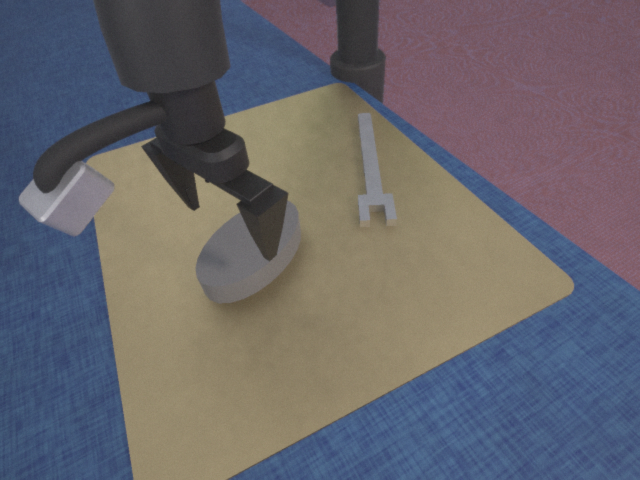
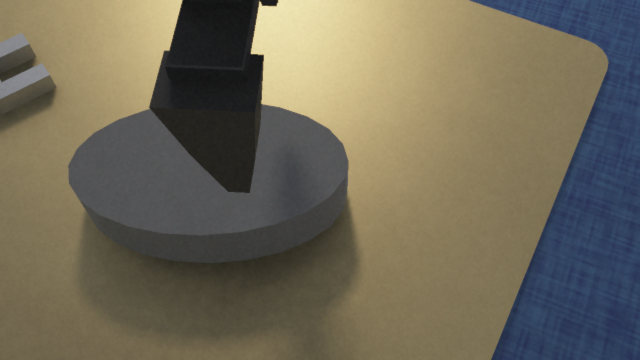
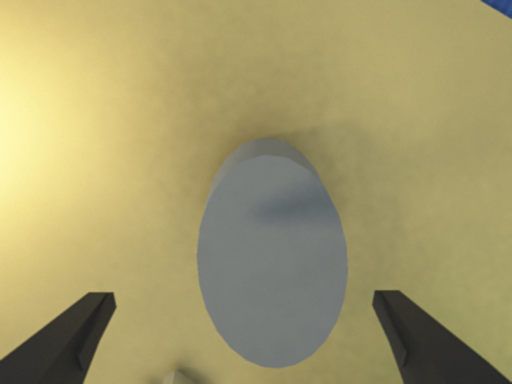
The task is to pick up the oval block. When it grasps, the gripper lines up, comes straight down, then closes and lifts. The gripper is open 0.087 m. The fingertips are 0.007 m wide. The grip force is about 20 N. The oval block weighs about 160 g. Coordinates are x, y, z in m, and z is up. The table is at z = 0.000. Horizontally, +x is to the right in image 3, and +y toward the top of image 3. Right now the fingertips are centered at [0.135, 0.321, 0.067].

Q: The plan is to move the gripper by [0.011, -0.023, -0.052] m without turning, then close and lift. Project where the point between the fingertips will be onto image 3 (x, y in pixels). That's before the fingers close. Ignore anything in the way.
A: [269, 261]

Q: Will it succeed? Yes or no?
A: Yes
